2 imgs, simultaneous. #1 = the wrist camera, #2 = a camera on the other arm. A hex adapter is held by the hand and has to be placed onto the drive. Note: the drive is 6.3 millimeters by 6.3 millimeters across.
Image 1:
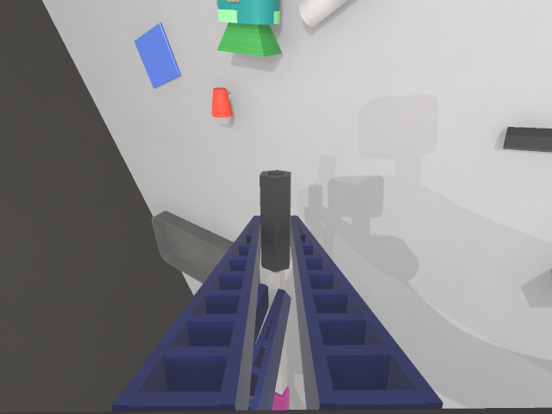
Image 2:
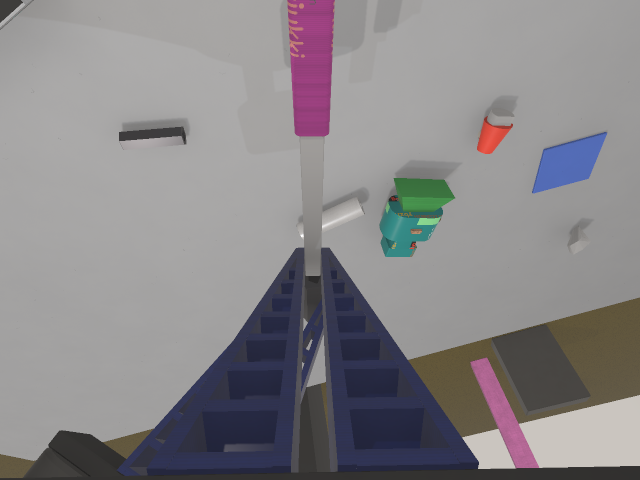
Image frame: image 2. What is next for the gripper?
Tilt the hex adapter's tail end 2° towards the camera, pivoting on its leading end. Turn it 22° clockwise, as seen from its tail end. Then push it straight on.
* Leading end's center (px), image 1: (276, 264)
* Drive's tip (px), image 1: (276, 270)
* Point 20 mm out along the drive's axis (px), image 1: (275, 232)
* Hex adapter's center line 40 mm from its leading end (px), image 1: (275, 181)
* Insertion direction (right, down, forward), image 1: [0.02, 0.94, 0.35]
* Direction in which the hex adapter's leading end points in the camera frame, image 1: [0.00, 0.95, 0.32]
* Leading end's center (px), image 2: (312, 274)
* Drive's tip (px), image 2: (312, 270)
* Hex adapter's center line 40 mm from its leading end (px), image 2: (312, 308)
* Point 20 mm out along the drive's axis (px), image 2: (313, 291)
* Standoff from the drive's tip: 3.5 mm
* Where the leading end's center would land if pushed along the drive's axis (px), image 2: (312, 270)
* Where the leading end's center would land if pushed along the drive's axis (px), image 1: (276, 270)
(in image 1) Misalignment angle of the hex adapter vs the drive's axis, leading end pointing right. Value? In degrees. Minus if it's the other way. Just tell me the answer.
-1
